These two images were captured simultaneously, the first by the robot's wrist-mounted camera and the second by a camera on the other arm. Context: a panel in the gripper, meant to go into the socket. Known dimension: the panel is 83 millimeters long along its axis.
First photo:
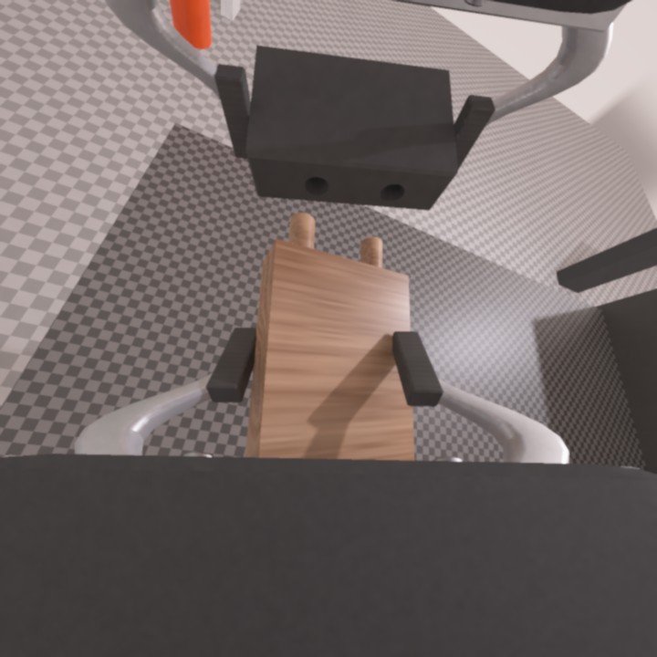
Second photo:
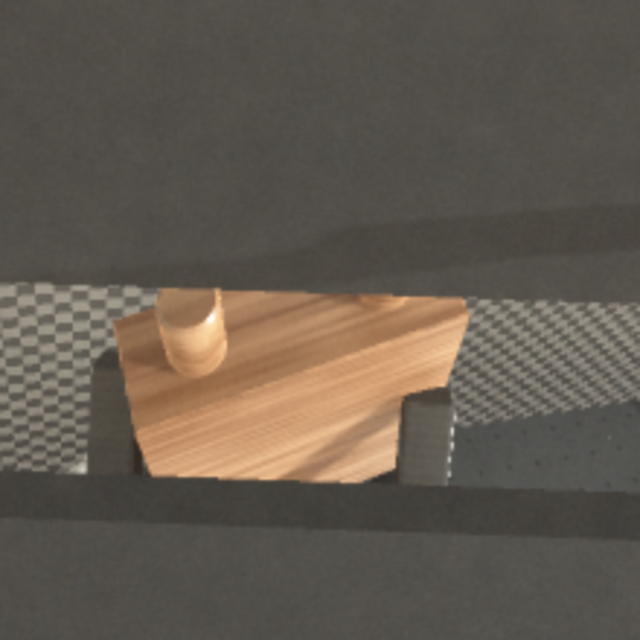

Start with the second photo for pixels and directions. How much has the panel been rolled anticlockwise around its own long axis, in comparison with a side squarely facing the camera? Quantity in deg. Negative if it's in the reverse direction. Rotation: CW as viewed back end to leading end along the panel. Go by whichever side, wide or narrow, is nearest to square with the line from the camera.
-19
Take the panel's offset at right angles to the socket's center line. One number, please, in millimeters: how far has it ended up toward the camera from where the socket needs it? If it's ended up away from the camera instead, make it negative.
-1.7 mm
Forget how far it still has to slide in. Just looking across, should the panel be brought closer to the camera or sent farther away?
closer
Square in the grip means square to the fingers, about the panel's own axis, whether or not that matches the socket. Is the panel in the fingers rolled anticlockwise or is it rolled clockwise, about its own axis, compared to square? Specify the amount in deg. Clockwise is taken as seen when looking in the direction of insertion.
26° clockwise
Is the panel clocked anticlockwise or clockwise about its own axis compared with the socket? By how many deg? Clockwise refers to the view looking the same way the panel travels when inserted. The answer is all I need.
22° clockwise
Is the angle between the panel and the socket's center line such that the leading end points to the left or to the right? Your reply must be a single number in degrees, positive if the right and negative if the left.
0
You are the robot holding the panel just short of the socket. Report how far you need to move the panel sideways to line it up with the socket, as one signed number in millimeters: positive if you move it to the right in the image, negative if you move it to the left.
+5.7 mm
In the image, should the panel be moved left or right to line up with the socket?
Right
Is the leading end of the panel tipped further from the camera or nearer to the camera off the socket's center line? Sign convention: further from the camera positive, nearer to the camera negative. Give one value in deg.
0
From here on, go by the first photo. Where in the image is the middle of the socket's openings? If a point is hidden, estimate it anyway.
(354, 189)
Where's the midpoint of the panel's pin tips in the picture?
(339, 231)
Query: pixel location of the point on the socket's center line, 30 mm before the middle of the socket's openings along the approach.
(354, 260)
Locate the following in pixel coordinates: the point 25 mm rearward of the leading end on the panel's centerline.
(337, 293)
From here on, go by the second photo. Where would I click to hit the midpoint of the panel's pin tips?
(292, 267)
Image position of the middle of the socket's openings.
(337, 210)
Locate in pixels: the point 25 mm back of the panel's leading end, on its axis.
(292, 344)
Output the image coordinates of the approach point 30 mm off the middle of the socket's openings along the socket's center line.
(330, 320)
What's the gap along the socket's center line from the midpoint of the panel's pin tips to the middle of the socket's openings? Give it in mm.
17.5 mm
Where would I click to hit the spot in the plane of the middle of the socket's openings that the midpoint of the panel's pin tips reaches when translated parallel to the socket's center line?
(291, 197)
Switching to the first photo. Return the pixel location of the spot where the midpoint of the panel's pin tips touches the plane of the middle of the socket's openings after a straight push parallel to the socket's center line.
(340, 191)
